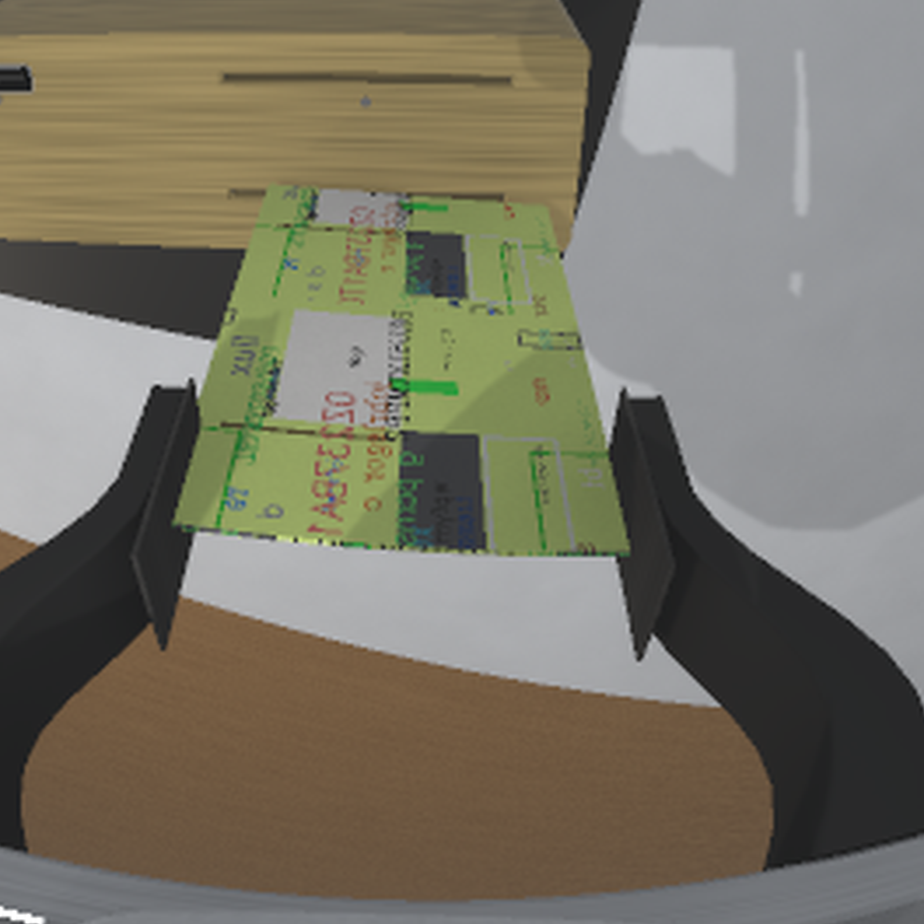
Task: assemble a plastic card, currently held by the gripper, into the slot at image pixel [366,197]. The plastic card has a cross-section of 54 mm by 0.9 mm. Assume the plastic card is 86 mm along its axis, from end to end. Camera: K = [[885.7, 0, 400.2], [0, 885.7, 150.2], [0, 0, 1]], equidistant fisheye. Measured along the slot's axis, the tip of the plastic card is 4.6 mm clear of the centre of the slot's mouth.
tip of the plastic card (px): (408,196)
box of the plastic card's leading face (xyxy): [276, 184, 539, 208]
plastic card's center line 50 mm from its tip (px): (403,357)
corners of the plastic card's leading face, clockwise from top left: (276,184), (539,204), (539,208), (276,188)
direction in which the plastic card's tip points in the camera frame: [0.02, -0.42, 0.91]
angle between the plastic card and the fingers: 0°
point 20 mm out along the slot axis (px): (360,249)
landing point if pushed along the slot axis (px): (408,186)

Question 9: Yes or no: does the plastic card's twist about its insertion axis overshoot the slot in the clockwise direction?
Yes

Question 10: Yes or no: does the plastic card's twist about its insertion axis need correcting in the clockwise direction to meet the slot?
No

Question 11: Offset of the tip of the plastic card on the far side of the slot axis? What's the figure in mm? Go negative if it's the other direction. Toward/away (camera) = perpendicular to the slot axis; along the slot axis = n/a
-3

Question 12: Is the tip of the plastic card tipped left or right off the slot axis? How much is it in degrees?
0°

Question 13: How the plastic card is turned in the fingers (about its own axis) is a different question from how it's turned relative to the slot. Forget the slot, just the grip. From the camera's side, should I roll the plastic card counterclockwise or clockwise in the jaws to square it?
counterclockwise

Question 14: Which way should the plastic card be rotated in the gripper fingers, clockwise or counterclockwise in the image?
Counterclockwise
